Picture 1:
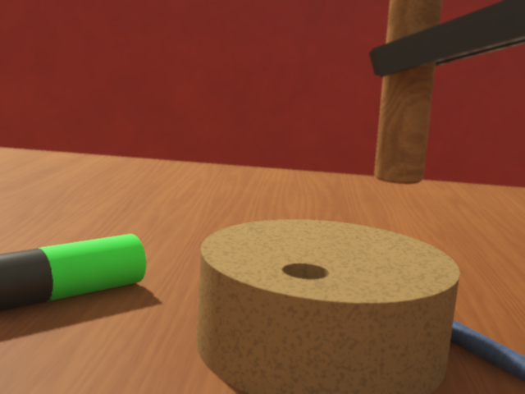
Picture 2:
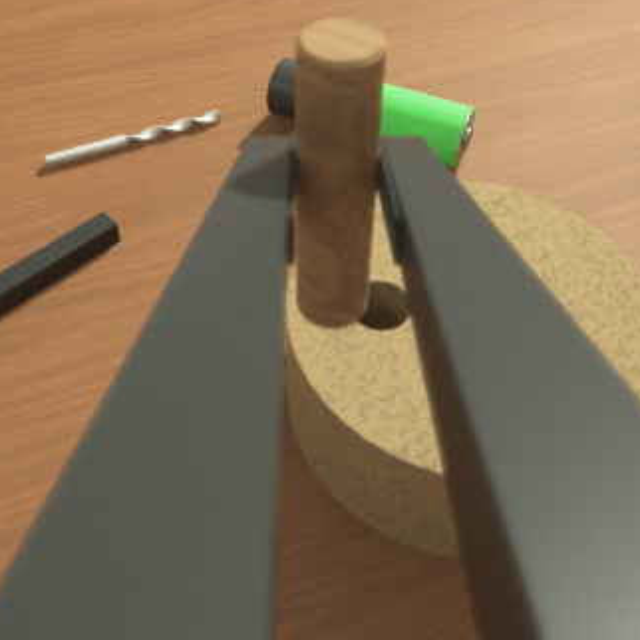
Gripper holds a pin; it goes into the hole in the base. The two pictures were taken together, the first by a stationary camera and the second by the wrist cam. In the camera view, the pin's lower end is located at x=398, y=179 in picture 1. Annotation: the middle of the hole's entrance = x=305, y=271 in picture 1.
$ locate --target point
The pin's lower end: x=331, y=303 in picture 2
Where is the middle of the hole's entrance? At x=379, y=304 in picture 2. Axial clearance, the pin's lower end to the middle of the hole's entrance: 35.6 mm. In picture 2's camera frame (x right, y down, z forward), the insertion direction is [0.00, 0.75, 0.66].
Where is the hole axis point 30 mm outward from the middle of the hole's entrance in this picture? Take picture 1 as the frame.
x=313, y=178
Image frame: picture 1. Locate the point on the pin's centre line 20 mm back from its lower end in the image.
x=405, y=104
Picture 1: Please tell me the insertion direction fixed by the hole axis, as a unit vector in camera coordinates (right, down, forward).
[-0.06, 0.97, 0.23]
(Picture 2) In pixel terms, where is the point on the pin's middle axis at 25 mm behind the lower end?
x=335, y=202
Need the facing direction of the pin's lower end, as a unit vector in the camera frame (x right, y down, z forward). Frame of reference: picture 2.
[0.00, 0.76, 0.65]
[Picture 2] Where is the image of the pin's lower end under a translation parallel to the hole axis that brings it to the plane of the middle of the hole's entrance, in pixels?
x=327, y=412
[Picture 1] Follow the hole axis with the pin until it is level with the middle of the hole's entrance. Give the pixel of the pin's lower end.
x=384, y=303
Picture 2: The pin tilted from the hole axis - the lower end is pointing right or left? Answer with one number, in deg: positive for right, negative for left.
0
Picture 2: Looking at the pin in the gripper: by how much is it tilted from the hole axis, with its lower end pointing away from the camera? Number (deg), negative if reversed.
-1
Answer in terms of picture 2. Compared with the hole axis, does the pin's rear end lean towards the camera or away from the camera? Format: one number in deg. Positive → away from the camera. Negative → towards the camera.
1
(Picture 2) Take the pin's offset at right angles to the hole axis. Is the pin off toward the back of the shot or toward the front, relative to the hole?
Toward the front
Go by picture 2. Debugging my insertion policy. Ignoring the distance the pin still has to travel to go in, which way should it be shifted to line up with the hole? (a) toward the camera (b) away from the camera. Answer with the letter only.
b
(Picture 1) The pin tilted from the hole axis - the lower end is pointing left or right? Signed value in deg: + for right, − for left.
1
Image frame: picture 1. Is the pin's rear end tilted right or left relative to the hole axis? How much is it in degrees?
1° left
